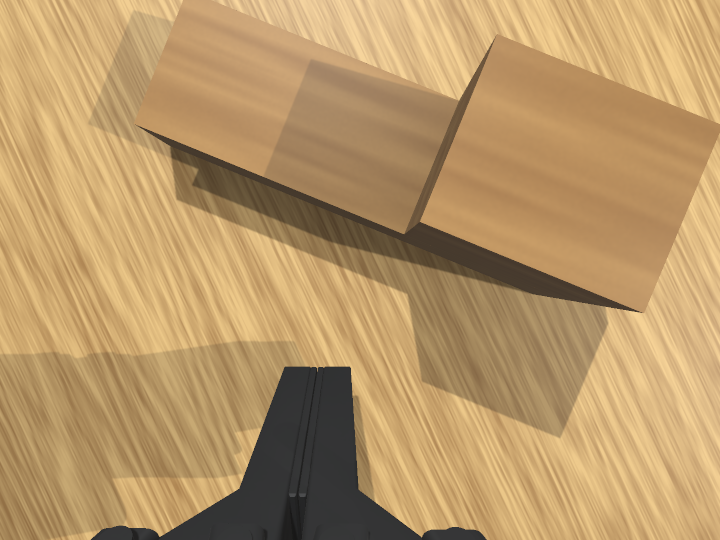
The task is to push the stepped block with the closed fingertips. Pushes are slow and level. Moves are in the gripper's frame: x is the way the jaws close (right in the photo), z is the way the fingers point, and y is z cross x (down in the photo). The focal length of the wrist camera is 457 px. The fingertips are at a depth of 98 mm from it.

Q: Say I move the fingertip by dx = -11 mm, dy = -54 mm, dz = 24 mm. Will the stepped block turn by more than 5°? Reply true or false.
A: true
